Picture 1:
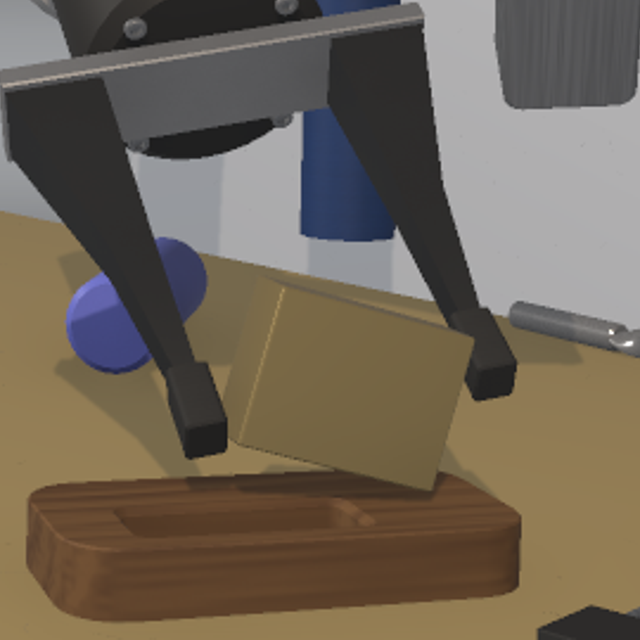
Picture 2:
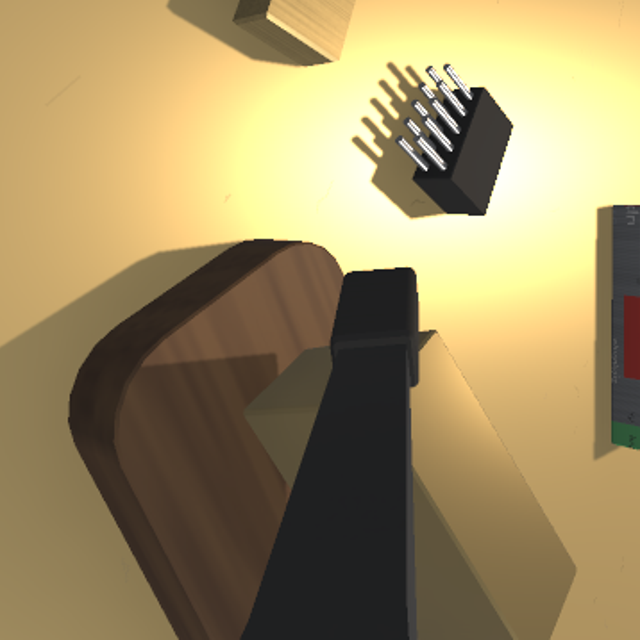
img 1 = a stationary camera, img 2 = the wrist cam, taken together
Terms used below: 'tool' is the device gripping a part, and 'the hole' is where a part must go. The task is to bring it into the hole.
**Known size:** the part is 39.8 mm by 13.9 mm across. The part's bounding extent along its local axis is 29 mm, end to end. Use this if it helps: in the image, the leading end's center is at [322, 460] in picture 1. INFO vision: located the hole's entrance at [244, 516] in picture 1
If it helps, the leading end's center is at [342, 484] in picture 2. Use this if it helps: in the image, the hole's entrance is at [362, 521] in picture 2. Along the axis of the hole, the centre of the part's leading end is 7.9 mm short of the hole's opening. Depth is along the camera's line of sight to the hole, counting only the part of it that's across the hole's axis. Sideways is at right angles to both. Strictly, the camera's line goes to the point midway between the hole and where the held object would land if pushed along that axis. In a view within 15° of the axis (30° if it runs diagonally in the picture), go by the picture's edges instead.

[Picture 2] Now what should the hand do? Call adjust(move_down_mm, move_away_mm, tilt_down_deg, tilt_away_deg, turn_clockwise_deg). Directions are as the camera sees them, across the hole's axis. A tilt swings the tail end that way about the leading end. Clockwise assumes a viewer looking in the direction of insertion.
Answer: adjust(3.7, 17.7, 8, 13, 1)

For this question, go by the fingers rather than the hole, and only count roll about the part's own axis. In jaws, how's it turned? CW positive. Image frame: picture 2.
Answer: -7.2°

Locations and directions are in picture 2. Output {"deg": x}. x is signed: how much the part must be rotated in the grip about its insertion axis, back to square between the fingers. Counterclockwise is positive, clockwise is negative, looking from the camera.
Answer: {"deg": -7.2}

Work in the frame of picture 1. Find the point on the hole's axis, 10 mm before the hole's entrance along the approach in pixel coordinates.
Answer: [245, 461]

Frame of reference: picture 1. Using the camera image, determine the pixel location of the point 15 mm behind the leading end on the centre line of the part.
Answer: [345, 381]

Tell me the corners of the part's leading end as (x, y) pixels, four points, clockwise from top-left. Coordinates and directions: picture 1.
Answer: [212, 427], [400, 473], [432, 493], [238, 445]

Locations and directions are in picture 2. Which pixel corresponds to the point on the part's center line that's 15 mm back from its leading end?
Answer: [407, 489]

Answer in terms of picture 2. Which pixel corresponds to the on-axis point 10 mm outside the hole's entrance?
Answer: [407, 539]

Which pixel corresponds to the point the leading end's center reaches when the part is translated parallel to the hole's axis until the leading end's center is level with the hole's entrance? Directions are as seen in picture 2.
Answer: [306, 472]

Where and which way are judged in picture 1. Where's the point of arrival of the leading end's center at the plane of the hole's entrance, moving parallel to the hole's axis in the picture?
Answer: [320, 502]

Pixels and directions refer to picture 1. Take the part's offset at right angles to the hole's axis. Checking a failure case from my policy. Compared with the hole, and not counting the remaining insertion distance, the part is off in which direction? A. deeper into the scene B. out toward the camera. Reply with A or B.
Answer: A

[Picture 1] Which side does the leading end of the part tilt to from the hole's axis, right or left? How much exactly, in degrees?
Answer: 14.4° left

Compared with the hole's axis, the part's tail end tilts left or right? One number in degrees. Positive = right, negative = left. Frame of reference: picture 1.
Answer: 14.4
